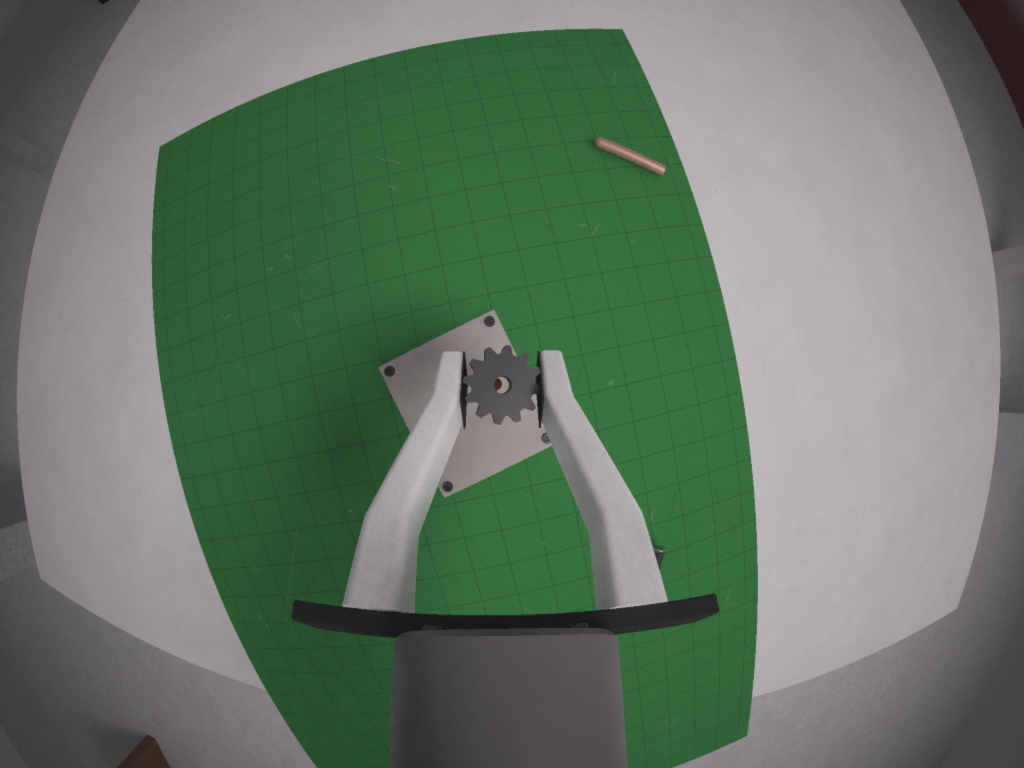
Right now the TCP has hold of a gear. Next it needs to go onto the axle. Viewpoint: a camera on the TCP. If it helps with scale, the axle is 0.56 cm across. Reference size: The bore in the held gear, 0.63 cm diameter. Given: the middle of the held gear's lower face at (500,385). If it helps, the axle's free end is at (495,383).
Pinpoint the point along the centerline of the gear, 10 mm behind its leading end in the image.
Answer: (502,384)
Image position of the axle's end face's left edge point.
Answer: (488,383)
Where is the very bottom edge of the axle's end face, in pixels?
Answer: (495,390)
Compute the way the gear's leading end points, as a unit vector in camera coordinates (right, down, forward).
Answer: [-0.11, 0.01, 0.99]
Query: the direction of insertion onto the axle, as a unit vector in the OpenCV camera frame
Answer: [-0.06, -0.01, 1.00]
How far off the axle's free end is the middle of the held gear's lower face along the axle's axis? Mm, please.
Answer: Can't tell exactly when looking along the axis: roughly 14 to 33 mm. A side view would help.
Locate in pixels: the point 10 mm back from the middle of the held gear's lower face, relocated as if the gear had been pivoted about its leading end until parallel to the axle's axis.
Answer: (501,385)
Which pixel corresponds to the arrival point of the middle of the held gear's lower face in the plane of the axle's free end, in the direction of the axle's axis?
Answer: (499,384)
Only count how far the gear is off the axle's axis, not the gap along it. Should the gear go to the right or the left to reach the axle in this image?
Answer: The left
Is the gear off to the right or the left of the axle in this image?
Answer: The right
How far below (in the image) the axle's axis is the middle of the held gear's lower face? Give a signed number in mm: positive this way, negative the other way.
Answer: 0
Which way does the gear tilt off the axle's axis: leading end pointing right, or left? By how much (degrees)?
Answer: 3 degrees left
